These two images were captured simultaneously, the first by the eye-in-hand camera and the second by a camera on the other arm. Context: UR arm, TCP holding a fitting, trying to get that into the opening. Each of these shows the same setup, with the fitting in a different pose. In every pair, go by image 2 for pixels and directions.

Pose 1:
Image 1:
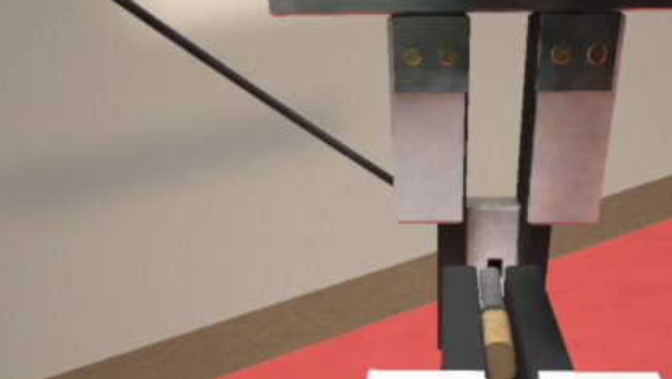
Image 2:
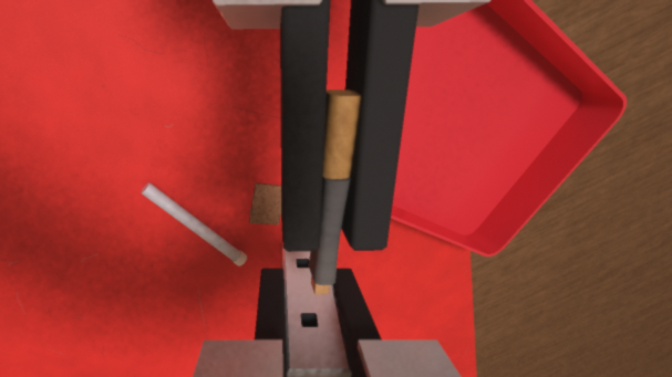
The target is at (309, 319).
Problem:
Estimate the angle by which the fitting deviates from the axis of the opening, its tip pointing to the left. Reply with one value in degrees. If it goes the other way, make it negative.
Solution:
2

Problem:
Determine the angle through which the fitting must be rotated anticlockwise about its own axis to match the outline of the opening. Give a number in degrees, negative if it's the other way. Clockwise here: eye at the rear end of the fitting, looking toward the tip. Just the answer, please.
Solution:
-7

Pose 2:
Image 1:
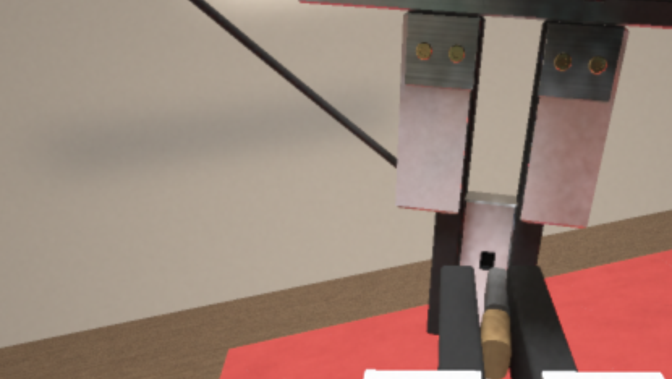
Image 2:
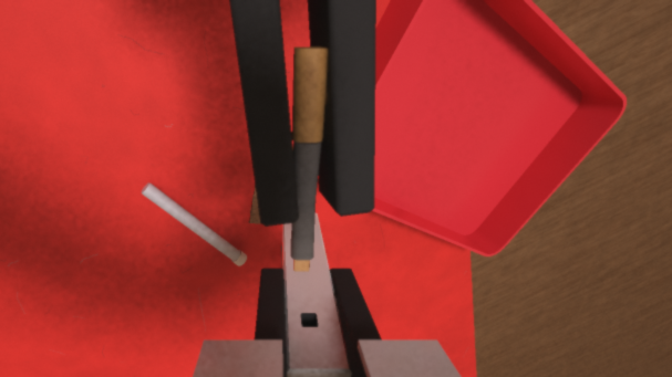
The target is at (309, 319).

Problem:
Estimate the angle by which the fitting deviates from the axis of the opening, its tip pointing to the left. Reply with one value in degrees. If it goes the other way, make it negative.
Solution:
0

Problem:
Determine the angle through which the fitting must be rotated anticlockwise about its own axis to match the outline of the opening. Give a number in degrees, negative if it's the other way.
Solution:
2

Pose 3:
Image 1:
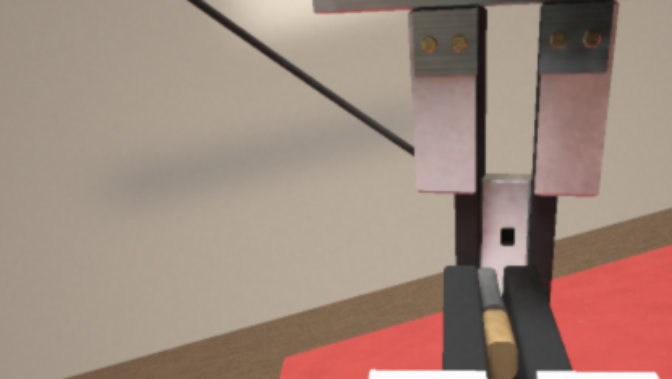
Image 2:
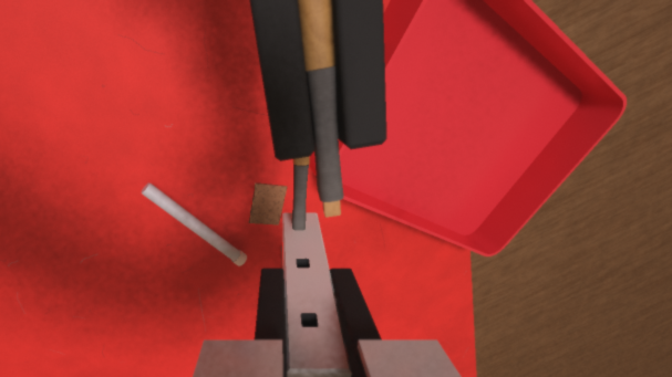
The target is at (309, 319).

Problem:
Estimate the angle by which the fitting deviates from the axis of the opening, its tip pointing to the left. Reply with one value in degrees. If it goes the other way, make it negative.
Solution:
-9

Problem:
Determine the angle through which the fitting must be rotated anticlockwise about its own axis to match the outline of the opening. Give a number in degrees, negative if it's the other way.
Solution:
0

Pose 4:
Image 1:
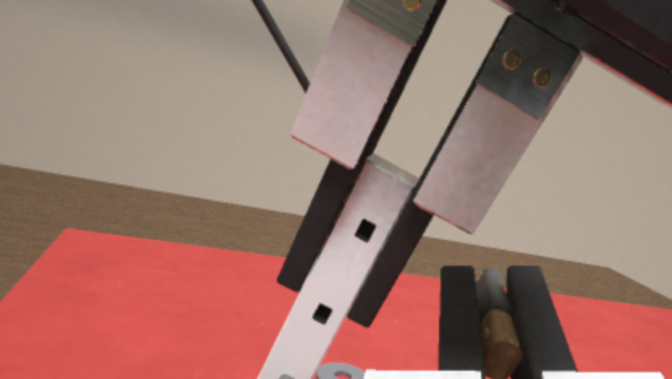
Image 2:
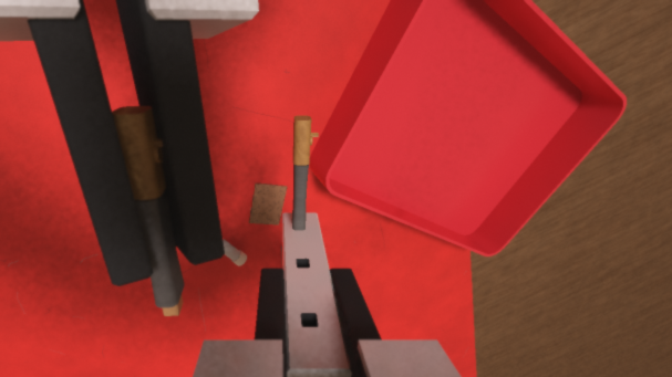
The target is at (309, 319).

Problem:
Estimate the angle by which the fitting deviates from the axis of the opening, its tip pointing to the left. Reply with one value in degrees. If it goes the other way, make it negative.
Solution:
0

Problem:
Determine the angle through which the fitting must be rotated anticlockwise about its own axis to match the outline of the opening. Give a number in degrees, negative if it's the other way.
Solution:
-1

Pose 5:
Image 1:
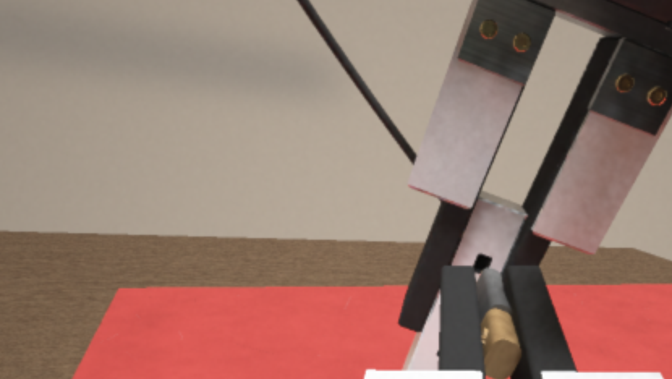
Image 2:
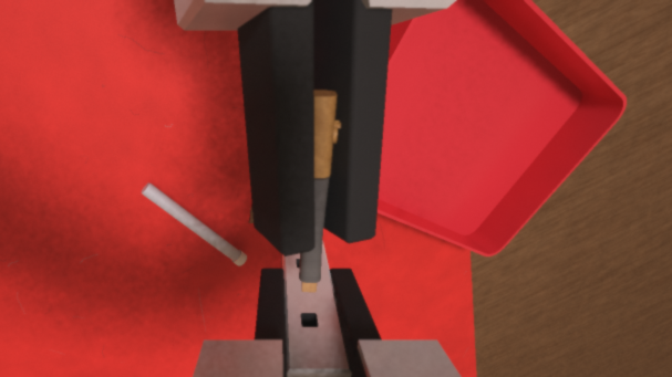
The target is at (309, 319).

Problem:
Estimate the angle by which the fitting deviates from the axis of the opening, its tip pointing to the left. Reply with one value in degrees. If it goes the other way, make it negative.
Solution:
0

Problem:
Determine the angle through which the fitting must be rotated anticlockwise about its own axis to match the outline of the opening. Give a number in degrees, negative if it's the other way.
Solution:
4

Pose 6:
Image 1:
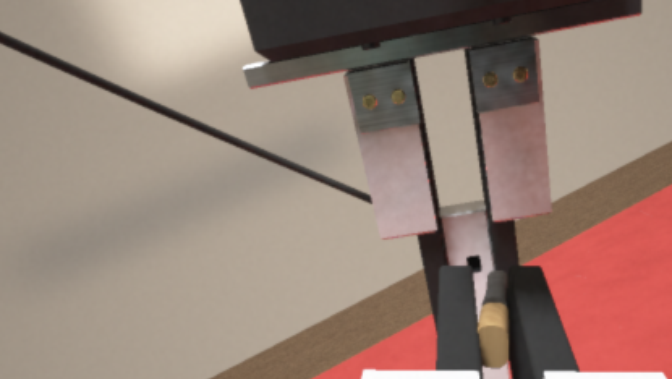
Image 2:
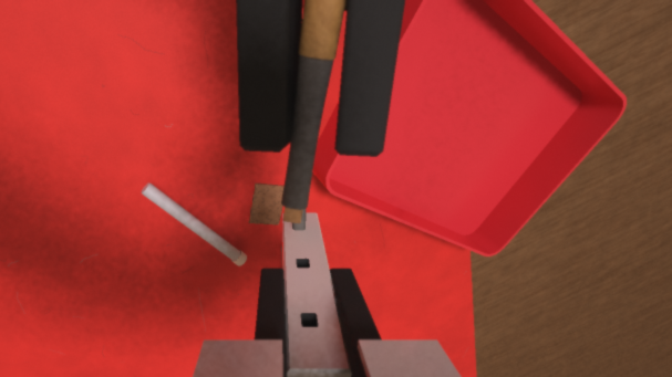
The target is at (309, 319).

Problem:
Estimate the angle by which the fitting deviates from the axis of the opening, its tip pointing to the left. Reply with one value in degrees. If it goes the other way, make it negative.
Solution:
6

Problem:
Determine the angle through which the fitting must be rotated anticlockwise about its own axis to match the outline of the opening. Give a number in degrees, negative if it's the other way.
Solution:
6
